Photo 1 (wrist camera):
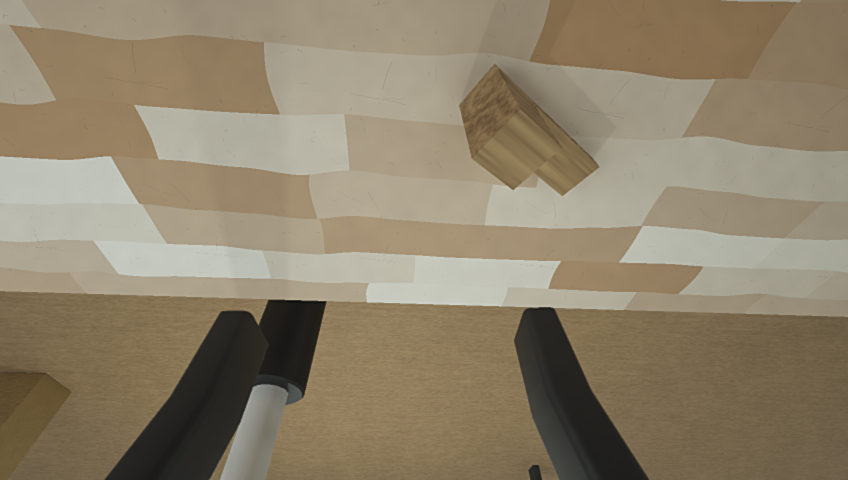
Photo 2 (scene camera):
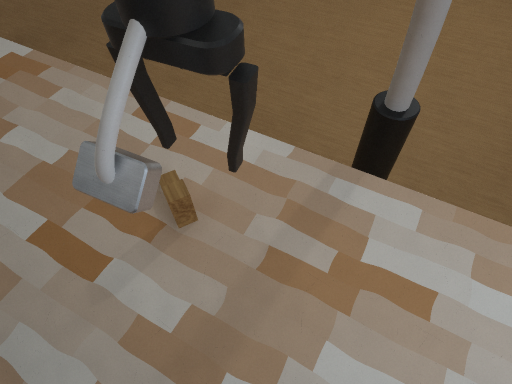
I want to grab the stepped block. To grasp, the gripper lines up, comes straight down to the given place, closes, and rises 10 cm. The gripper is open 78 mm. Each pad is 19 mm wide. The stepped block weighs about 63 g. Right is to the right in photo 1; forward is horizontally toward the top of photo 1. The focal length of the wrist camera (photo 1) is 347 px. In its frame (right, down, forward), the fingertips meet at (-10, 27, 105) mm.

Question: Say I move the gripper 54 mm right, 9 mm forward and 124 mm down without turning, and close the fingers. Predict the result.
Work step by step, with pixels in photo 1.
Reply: Open fingertips: (428, 123) and (569, 123)
Their height above the table: 47 mm
Way in: clear.
The fingers overlap it by 24 mm from their tips.
Width at the pads: 42 mm
Once gripped, the pads press on it about 10° from head-on.
Weight: about 63 g
Center of mass: (517, 132), 19 mm horizontally from the middle of where it's gripped
The pads can hold that.
Answer: It's held firmly, and lifts cleanly.
